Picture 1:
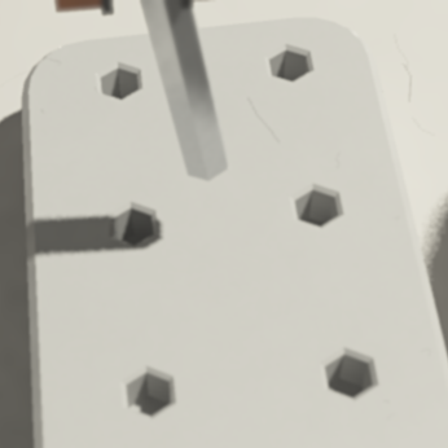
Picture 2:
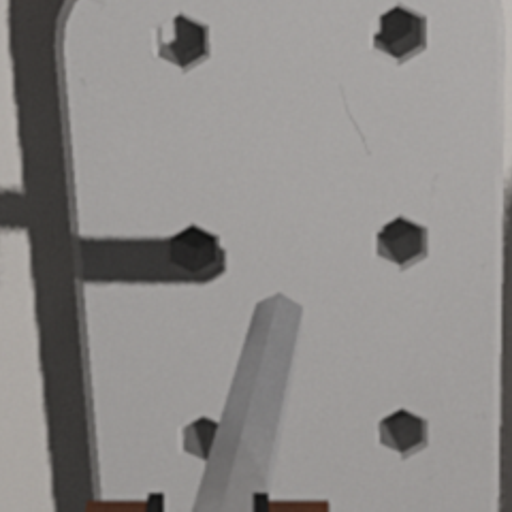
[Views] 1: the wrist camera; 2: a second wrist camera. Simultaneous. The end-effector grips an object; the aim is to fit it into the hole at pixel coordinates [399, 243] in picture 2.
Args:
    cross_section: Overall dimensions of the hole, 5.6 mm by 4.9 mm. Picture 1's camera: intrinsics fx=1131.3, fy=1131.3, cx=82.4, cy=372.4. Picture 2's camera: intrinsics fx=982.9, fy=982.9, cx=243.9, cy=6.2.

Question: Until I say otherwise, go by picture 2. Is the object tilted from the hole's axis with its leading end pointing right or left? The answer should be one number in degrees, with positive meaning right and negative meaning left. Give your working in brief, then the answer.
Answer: Leading end at (279, 316)
20 mm back along its center line: (246, 446)
If it were straight, that would be at (289, 454)
The difference has a component of 40.4 px left
At about 13.22 px/mm, that's 40.4 / 13.22 = 3.1 mm
Its back end leans asin(3.1 / 20) = 9° that way, so its leading end points right
So: 9
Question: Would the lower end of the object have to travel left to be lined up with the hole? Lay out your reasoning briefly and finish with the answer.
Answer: Leading end at (279, 316), hole at (399, 243)
Gap along the axis ≈ 11.4 mm
Pushed straight in, it lands at (276, 260)
Its miss has a component of 124.6 px left
Scale that way ≈ 9.42 px/mm
Offset = 124.6 / 9.42 = 13.2 mm
So: no
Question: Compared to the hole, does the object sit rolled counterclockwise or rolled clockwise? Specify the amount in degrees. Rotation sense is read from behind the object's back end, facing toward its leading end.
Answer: 2° clockwise
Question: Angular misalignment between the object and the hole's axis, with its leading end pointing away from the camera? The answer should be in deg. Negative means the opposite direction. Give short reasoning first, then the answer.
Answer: Leading end at (279, 316)
20 mm back along its center line: (246, 446)
If it were straight, that would be at (289, 454)
The difference has a component of 13.2 px towards the camera
At about 11.73 px/mm, that's 13.2 / 11.73 = 1.1 mm
Its back end leans asin(1.1 / 20) = 3° that way, so its leading end points away from the camera
So: 3
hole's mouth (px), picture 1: (316, 205)
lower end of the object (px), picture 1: (207, 164)
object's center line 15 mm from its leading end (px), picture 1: (183, 68)
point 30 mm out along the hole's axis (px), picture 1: (344, 16)
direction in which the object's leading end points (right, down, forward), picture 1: [0.25, 0.48, 0.84]
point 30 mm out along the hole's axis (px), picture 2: (460, 420)
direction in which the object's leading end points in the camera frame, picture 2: [0.16, -0.19, 0.97]
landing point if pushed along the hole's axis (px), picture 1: (207, 225)
